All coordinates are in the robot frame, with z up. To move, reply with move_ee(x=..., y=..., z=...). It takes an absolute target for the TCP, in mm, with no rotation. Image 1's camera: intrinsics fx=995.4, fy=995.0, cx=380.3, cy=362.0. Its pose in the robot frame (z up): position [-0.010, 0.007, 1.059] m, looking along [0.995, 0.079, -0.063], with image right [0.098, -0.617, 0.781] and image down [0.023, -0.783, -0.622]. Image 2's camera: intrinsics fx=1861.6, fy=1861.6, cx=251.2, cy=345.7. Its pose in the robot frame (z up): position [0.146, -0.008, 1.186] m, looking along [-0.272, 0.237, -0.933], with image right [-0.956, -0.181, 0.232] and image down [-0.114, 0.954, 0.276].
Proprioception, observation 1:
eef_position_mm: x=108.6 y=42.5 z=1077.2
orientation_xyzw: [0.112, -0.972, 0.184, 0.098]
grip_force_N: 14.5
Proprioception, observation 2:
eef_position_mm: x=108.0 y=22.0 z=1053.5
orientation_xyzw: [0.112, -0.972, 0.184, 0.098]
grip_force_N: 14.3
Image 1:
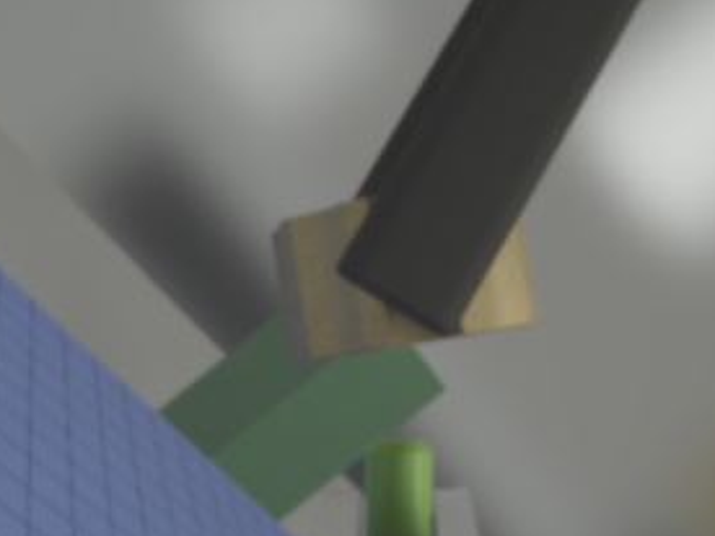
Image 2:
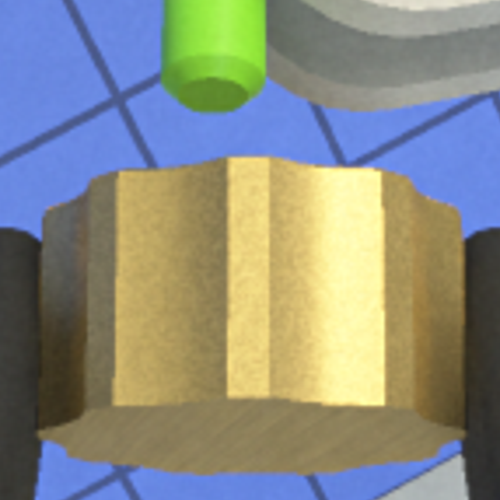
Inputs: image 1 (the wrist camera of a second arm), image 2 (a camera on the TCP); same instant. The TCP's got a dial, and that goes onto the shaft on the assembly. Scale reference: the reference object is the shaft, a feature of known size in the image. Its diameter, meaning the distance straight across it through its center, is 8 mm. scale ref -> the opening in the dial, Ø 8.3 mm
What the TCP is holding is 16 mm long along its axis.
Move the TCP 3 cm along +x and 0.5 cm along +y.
move_ee(x=138.0, y=27.0, z=1053.5)
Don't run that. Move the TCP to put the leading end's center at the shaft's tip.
move_ee(x=110.3, y=14.4, z=1044.4)
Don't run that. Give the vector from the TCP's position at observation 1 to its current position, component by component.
x=-0.6 y=-20.5 z=-23.7
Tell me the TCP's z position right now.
1053.5 mm
